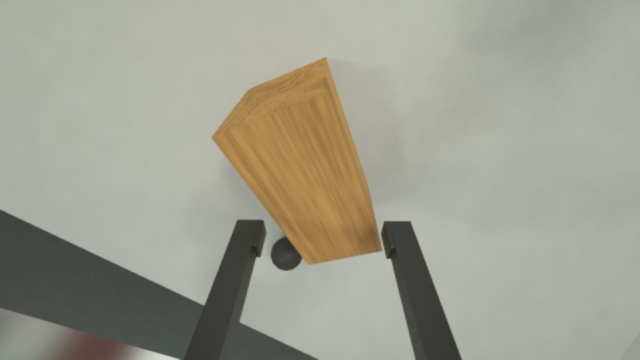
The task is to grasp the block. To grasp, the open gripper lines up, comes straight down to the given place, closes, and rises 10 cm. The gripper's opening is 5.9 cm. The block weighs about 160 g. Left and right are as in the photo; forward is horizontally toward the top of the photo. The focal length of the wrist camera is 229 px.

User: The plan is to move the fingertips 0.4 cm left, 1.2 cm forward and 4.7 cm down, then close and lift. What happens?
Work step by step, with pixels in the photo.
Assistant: Open fingertips: [270, 154] and [364, 155]
Their height above the table: 1.4 cm
Way in: clear.
The fingers overlap it by 4.3 cm from their tips.
Width at the pads: 5.3 cm
Once gripped, the pads press on it about 20° from head-on.
Weight: about 160 g
Center of mass: [316, 170], 0.2 cm horizontally from the middle of where it's gripped
The pads can hold that.
Answer: It's held firmly, and lifts cleanly.

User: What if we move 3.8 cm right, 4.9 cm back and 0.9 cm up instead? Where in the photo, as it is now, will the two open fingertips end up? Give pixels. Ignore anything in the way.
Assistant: [336, 290] and [434, 291]

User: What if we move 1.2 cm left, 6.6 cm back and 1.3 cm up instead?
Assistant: [258, 306] and [349, 308]
